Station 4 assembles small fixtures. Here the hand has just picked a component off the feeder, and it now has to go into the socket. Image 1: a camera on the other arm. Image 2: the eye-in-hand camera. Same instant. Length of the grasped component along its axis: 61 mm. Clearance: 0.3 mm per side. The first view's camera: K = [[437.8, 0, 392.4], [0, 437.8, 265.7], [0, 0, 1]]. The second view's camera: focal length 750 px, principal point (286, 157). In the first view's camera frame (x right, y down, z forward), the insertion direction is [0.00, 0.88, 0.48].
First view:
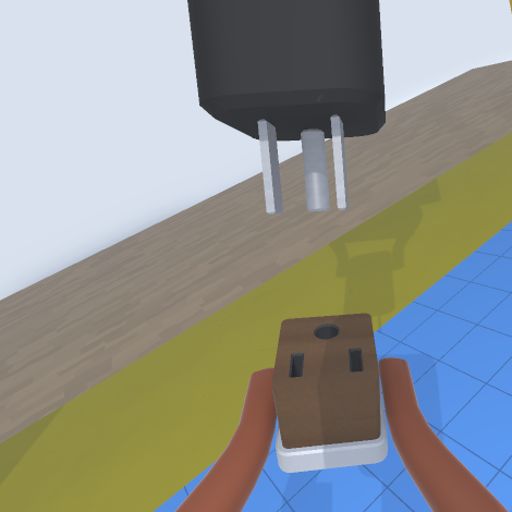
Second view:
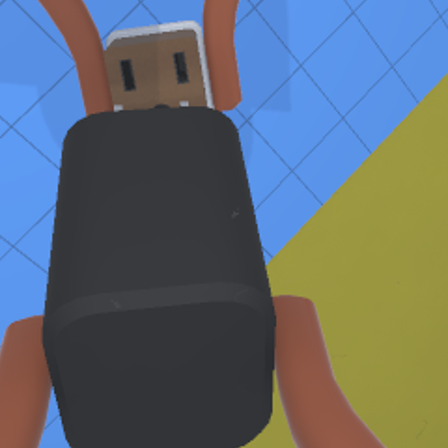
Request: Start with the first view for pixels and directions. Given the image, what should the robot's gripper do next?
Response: Swing the component's rear end 21 degrees to the near side, pivoting on its leading end. Turn it 6 degrees counterclockwise, as seen from its rear end. Shift the component 2.9 mm to the near side. Then guide it straight in.

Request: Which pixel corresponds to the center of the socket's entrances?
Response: (326, 347)

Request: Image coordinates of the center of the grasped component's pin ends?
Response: (314, 211)

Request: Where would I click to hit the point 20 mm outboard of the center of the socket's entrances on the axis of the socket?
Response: (319, 270)

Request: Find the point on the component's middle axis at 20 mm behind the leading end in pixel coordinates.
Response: (305, 106)

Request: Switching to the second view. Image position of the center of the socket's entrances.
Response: (158, 92)

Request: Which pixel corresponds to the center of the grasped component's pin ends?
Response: (154, 137)

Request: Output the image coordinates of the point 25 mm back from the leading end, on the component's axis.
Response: (158, 219)

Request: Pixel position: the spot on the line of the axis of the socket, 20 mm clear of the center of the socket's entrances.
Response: (153, 110)

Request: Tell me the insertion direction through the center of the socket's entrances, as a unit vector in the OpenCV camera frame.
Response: [-0.12, -0.28, 0.95]

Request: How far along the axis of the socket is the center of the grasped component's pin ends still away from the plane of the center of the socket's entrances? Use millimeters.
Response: 31.7 mm

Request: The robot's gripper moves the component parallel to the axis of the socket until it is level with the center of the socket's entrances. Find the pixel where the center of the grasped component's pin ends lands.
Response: (160, 104)

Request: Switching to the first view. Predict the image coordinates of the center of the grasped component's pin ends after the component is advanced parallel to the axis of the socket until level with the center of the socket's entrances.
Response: (326, 339)

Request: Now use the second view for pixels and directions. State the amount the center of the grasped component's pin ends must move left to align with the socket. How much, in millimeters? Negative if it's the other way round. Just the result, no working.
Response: +0.5
